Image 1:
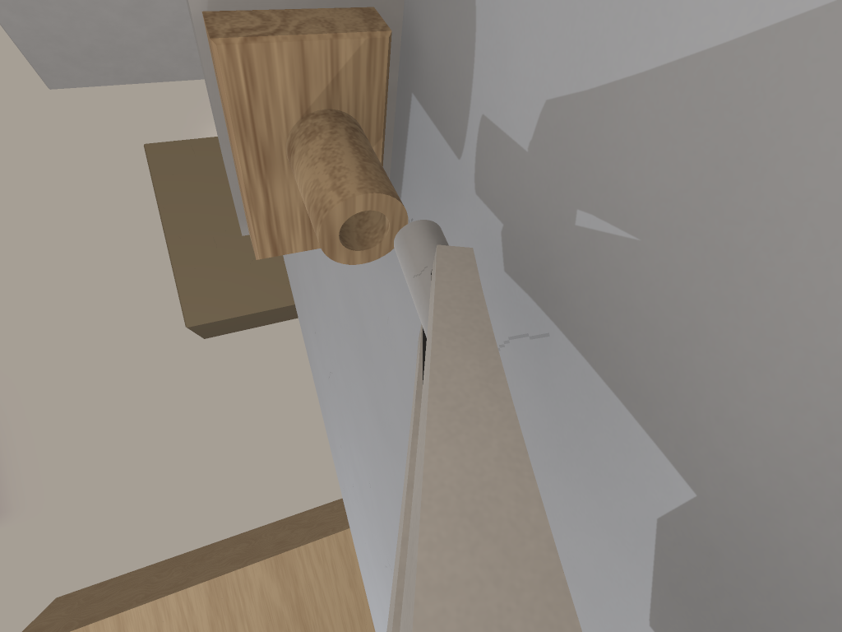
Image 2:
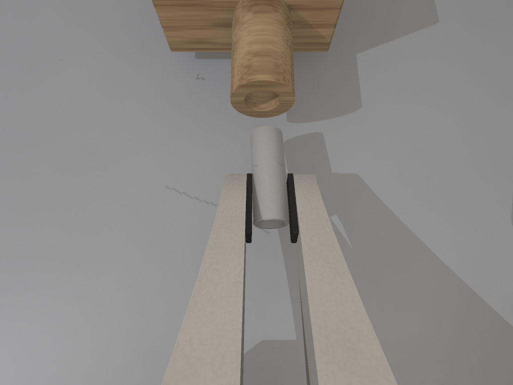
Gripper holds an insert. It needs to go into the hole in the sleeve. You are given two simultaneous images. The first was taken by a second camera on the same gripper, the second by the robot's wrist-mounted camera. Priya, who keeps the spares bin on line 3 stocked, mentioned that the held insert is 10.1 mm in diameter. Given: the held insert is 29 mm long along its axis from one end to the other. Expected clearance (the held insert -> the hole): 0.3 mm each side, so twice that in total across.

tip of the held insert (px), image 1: (418, 239)
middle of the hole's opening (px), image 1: (364, 231)
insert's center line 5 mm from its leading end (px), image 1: (425, 257)
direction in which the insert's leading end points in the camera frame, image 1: [-0.28, -0.75, 0.60]
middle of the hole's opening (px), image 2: (262, 100)
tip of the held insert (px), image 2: (266, 135)
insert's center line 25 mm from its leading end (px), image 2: (270, 210)
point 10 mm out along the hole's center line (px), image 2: (262, 131)
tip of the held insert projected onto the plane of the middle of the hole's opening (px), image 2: (266, 117)
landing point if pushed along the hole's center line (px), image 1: (407, 219)

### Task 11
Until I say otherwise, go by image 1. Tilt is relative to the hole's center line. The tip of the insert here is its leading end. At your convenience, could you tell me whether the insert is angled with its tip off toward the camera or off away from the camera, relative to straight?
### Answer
Away

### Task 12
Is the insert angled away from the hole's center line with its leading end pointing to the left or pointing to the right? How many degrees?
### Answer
right, 4.5 degrees

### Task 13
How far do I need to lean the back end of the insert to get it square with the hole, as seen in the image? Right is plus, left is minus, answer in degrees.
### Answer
4.5°

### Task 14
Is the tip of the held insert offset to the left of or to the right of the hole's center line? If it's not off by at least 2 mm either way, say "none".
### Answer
right

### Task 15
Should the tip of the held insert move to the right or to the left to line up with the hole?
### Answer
left

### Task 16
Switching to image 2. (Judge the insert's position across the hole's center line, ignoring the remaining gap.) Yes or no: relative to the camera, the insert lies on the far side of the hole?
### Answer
Yes

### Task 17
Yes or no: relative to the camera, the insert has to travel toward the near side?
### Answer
Yes
